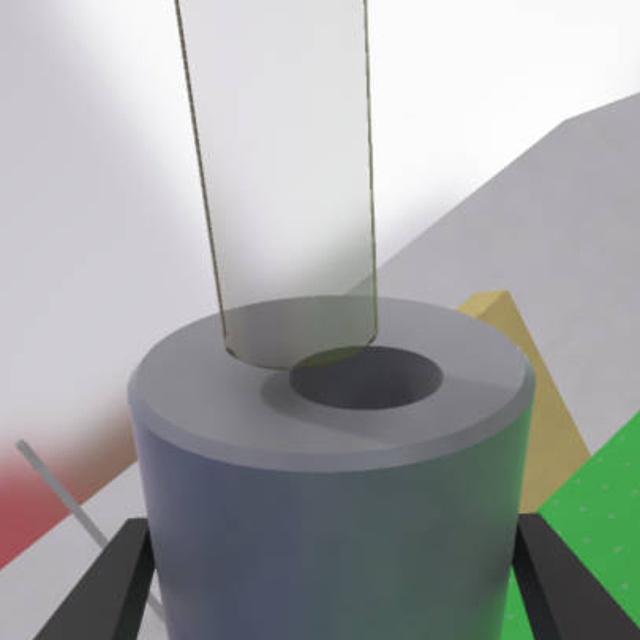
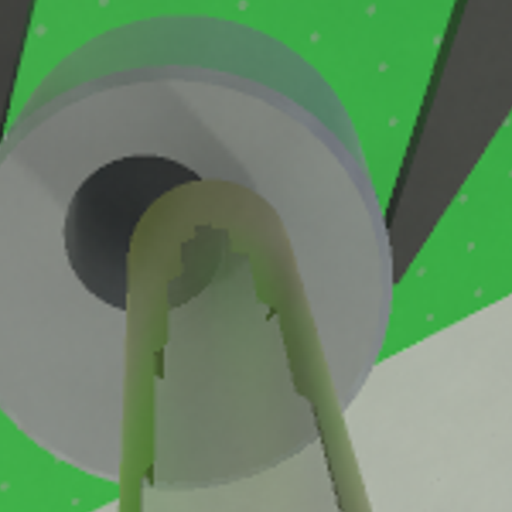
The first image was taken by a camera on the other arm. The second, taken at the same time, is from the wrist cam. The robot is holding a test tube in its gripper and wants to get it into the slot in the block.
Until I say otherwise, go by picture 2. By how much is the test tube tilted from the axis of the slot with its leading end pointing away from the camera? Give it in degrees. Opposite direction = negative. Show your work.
Leading end at x=209, y=257
50 mm back along its center line: x=223, y=368
If it were straight, that would be at x=202, y=369
The difference has a component of 3.3 px nearer to the camera
At about 7.82 px/mm, that's 3.3 / 7.82 = 0.4 mm
Its tail end leans asin(0.4 / 50) = 0° that way
So: 0

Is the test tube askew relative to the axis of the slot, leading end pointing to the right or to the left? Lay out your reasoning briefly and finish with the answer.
Leading end at x=209, y=257
50 mm back along its center line: x=223, y=368
If it were straight, that would be at x=202, y=369
The difference has a component of 21.4 px to the right
At about 8.28 px/mm, that's 21.4 / 8.28 = 2.6 mm
Its tail end leans asin(2.6 / 50) = 3° that way, so its leading end points to the left
So: left
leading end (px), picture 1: x=301, y=340
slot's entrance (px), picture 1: x=364, y=375
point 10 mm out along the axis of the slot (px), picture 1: x=365, y=316
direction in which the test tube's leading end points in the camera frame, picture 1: [0.11, 0.84, 0.53]
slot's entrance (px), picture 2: x=144, y=235
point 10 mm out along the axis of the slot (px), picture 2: x=140, y=253
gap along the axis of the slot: 6.9 mm
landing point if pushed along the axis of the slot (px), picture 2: x=210, y=245
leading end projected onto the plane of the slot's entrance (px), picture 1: x=302, y=380
